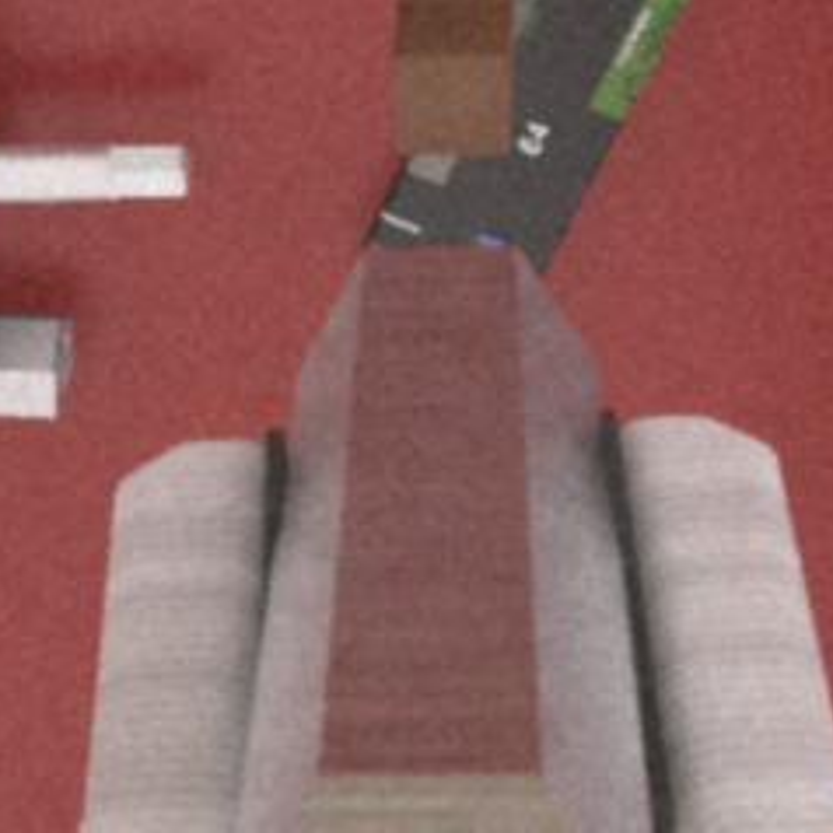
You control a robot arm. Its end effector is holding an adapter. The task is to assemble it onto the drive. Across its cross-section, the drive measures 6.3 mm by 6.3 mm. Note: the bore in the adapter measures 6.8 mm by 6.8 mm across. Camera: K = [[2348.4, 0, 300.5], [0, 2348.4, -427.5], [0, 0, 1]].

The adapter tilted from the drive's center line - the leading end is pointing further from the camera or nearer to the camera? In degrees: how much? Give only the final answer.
10° further
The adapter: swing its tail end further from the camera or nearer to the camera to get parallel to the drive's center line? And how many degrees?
10° further
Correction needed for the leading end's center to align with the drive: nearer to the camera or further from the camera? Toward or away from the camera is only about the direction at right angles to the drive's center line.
nearer
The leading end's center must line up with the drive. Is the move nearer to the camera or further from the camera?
nearer
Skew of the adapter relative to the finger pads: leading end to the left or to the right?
right
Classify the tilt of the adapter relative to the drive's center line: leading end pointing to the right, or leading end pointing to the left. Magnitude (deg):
1° left
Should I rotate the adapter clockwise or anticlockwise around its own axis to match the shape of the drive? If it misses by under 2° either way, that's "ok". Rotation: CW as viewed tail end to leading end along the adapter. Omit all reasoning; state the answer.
ok
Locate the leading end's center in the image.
(447, 365)
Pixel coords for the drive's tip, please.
(451, 106)
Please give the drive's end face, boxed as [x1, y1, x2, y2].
[390, 55, 511, 156]
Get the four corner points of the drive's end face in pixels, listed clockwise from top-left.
(390, 57), (505, 55), (511, 154), (398, 156)
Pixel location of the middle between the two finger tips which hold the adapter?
(443, 457)
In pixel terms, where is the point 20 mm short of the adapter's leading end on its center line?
(444, 609)
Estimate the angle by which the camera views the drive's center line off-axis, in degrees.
32
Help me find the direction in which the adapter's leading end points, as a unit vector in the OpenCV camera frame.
[0.07, -0.17, 0.98]
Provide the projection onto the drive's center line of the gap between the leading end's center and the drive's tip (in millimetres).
16.7
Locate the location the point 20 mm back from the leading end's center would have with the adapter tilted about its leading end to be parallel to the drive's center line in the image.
(429, 678)
